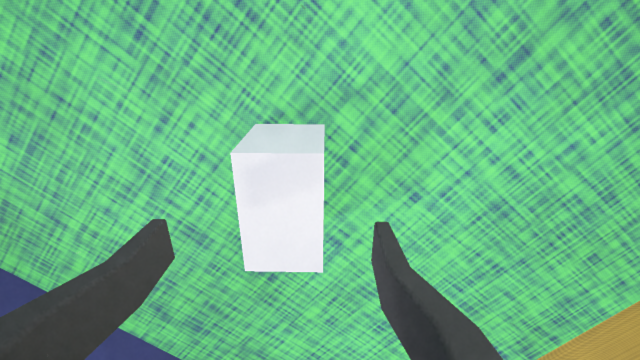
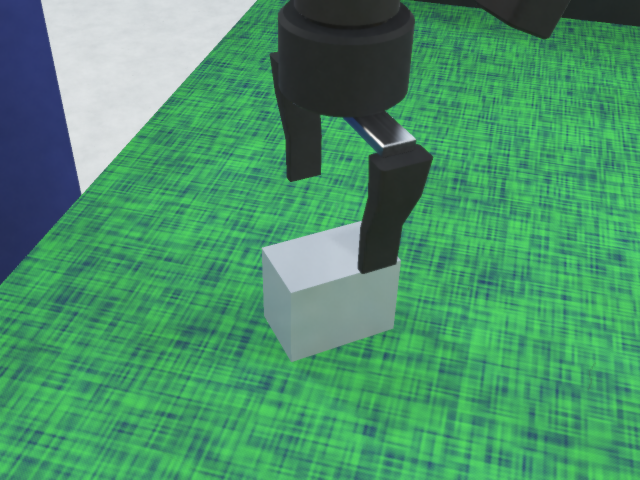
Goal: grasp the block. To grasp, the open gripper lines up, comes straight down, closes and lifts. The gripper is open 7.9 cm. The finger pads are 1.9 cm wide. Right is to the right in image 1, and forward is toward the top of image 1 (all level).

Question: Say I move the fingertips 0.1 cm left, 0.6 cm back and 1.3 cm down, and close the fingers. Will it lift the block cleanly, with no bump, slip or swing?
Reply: No.

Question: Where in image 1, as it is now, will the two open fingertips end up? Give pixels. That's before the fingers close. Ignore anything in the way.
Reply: (185, 233) and (364, 236)

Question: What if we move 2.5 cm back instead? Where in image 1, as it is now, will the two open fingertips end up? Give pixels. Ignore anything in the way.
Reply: (182, 288) and (368, 291)

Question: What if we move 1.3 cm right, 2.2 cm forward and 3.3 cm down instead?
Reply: (223, 157) and (395, 159)

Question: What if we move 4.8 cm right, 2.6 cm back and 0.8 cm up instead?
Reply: (294, 305) and (492, 309)

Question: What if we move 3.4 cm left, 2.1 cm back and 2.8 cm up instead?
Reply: (45, 338) and (277, 342)

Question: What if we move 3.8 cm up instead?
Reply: (107, 320) and (391, 325)

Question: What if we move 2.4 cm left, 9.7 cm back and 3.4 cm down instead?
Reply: (189, 336) and (315, 338)

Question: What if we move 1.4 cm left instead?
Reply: (136, 239) and (337, 242)
